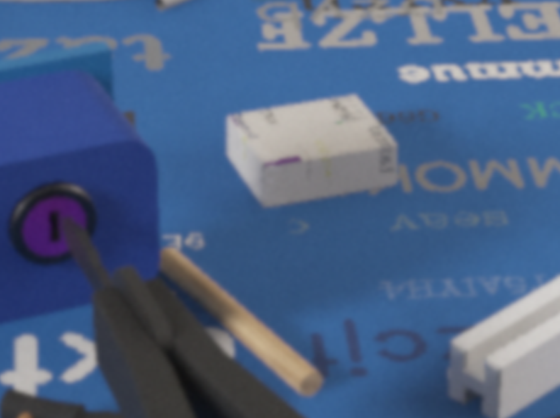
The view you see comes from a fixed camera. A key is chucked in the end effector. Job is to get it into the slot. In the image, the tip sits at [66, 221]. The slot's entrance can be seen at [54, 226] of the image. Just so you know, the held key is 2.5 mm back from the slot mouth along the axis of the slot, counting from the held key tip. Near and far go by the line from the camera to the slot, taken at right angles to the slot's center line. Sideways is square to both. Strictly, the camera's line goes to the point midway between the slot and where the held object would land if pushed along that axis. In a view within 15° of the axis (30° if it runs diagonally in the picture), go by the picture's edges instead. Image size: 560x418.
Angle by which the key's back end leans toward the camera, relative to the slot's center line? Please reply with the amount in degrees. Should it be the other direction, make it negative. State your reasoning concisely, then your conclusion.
If it were straight, the key would be seen about 34° from end-on
It's seen about 39° from end-on
Its back end leans 39 - 34 = 5° away from the camera, so its tip points toward the camera
So: -5
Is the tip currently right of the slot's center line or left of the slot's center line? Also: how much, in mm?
Right, 2.4 mm
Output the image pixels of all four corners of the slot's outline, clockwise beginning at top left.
[48, 212], [59, 210], [60, 241], [50, 243]
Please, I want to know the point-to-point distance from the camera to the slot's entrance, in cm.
44.3 cm
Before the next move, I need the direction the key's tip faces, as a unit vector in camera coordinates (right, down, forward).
[-0.36, -0.54, 0.76]
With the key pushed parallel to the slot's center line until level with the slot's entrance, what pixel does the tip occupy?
[62, 215]
